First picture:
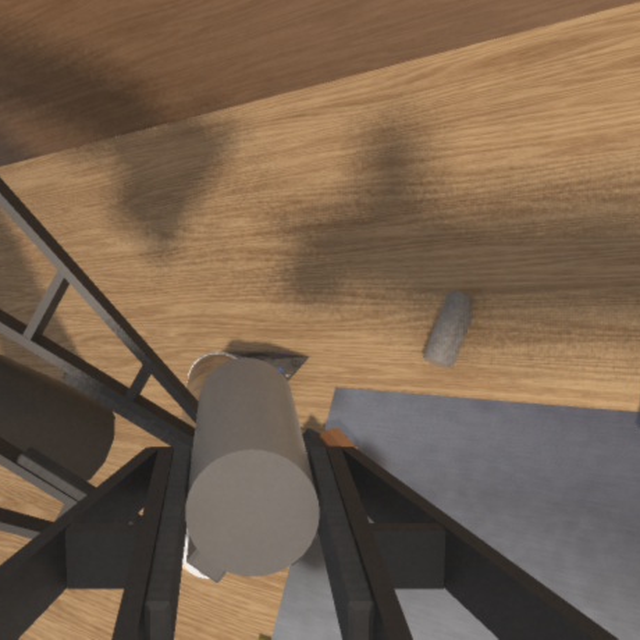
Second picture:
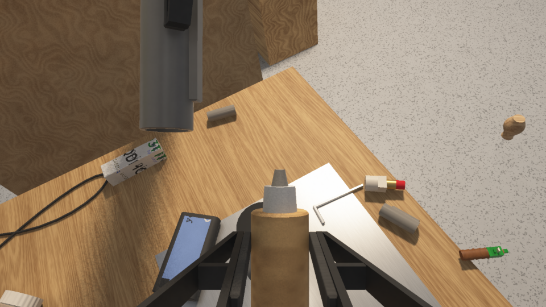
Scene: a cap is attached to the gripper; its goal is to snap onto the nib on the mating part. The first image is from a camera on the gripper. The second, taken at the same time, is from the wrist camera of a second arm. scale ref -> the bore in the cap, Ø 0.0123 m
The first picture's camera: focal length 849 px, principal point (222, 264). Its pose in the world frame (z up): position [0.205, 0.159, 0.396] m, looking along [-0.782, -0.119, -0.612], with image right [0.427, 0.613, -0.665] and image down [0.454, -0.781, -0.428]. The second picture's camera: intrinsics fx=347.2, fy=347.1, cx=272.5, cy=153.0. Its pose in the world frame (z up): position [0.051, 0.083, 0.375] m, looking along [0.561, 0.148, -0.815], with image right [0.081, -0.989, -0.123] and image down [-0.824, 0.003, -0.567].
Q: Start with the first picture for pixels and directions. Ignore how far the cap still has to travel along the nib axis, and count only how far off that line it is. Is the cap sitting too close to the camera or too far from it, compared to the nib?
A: Too close
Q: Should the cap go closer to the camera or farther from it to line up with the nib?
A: Farther
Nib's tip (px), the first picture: (207, 567)
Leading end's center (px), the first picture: (245, 403)
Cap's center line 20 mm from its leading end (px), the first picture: (248, 447)
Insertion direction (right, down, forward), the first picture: [0.01, -0.14, 0.99]
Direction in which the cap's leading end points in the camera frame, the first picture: [0.01, -0.14, 0.99]
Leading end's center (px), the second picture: (167, 130)
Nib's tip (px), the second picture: (279, 169)
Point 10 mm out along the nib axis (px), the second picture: (279, 138)
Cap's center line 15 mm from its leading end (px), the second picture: (167, 79)
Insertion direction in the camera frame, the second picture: [0.00, 1.00, -0.02]
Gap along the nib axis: 12 mm
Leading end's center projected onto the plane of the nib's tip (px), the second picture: (166, 170)
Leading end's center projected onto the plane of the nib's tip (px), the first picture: (244, 382)
